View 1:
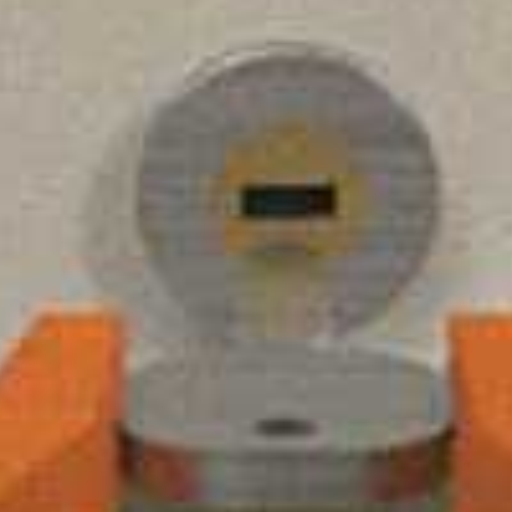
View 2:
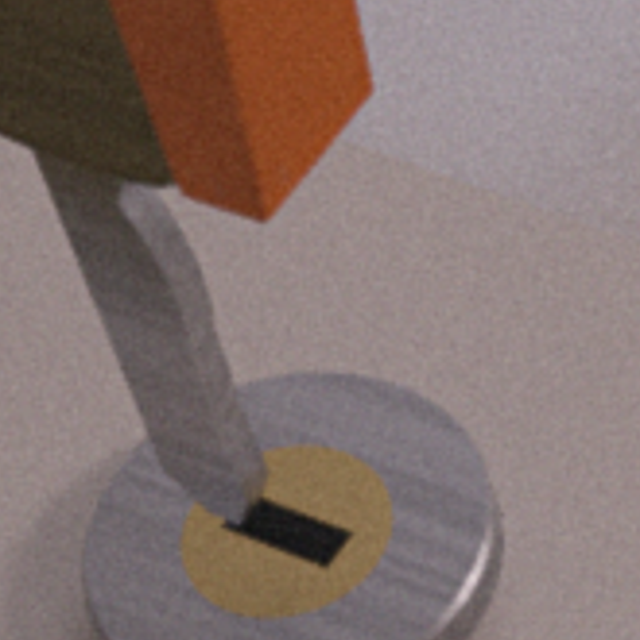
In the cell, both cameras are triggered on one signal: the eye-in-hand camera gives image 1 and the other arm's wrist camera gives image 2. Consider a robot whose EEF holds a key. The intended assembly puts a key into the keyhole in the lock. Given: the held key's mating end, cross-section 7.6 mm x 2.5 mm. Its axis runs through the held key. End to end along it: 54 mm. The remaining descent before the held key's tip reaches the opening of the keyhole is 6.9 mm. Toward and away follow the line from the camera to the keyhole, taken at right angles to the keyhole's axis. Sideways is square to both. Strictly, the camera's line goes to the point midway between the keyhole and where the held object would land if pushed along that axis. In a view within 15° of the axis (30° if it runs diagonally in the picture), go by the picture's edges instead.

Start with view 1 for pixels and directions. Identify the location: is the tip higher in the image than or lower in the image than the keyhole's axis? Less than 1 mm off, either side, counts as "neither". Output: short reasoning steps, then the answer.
Tip at (290, 256), keyhole at (289, 201)
Gap along the axis ≈ 6.9 mm
Pushed straight in, it lands at (289, 236)
Its miss has a component of 35.1 px toward the bottom of the picture
Scale that way ≈ 11.3 px/mm
Offset = 35.1 / 11.3 = 3.1 mm
Answer: lower

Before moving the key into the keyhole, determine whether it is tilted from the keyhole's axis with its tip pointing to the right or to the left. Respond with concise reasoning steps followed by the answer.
Tip at (290, 256)
50 mm back along its center line: (284, 454)
If it were straight, that would be at (310, 469)
The difference has a component of 25.6 px to the left
At about 16.43 px/mm, that's 25.6 / 16.43 = 1.6 mm
Its back end leans asin(1.6 / 50) = 2° that way, so its tip points to the right
Answer: right

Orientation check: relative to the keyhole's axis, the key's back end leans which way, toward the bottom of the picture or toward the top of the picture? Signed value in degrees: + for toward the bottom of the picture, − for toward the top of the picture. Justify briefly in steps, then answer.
Tip at (290, 256)
50 mm back along its center line: (284, 454)
If it were straight, that would be at (310, 469)
The difference has a component of 14.4 px toward the top of the picture
At about 15.48 px/mm, that's 14.4 / 15.48 = 0.9 mm
Its back end leans asin(0.9 / 50) = 1° that way, so its tip points toward the bottom of the picture
Answer: -1

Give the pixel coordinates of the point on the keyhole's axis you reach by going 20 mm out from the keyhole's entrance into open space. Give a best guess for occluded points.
(295, 261)

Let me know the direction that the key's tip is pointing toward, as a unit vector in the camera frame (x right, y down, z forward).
[0.00, -0.24, 0.97]

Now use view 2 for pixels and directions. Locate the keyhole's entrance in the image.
(287, 530)

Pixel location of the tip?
(236, 504)

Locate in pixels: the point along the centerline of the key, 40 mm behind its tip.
(63, 61)

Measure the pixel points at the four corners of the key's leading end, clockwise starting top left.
(232, 484), (262, 495), (240, 524), (209, 513)

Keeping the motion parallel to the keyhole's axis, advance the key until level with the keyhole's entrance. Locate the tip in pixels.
(259, 567)

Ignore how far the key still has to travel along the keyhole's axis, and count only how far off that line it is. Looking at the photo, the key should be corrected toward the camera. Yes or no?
No
